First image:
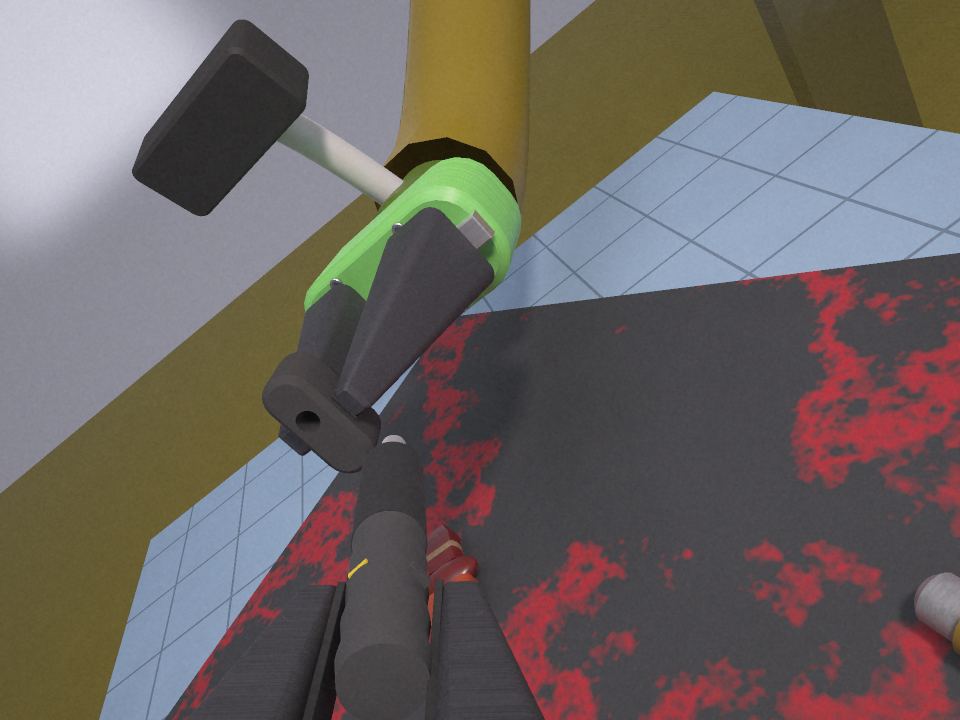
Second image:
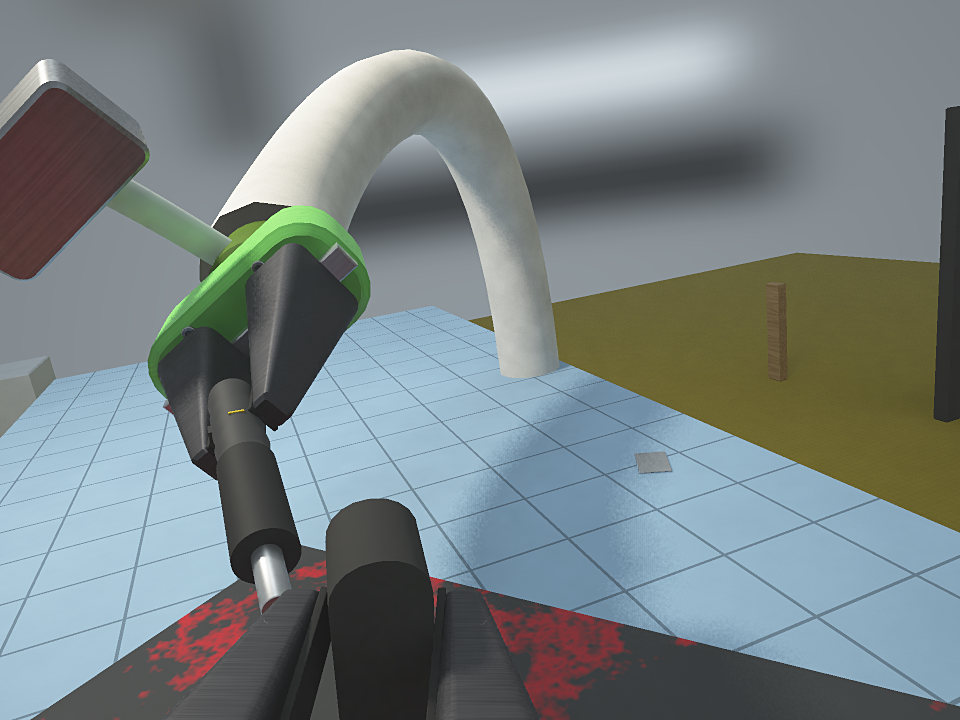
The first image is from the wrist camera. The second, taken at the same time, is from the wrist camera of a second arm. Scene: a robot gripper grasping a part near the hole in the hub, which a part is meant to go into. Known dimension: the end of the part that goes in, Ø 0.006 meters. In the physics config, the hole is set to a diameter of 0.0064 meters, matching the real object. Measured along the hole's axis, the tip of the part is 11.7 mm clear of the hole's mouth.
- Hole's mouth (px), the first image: (308, 421)
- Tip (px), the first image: (393, 446)
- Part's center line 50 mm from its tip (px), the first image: (389, 551)
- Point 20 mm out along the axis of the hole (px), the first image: (289, 463)
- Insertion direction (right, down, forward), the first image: [-0.01, -0.40, 0.92]
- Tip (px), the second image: (278, 608)
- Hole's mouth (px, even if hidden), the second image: (375, 566)
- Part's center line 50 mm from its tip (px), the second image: (245, 461)
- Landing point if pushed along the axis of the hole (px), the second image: (275, 659)
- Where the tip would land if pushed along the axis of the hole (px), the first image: (398, 422)

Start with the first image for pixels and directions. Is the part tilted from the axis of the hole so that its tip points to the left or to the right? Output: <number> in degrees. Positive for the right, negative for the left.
-2.0

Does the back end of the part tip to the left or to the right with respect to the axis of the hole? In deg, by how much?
Right, 2.0°

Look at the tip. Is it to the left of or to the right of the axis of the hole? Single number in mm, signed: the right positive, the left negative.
22

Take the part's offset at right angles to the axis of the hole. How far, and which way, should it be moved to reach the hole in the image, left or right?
22 mm left

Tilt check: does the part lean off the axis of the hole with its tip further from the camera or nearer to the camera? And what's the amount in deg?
Further, 10.6°

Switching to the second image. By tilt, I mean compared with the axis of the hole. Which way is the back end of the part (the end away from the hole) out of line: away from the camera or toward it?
Toward it

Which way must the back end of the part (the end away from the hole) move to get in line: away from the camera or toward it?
Away from the camera
